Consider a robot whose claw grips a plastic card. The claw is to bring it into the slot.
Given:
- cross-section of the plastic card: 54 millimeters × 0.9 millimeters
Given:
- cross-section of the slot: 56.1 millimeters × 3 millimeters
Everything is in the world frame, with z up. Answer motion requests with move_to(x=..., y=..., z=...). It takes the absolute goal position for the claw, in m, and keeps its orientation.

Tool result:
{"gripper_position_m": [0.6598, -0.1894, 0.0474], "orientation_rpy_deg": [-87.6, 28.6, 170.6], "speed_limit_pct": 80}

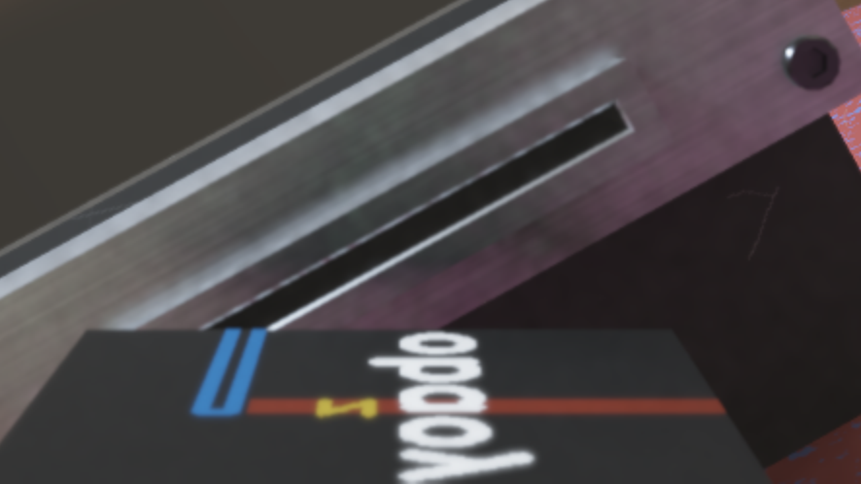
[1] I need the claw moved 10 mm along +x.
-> move_to(x=0.6698, y=-0.1894, z=0.0474)
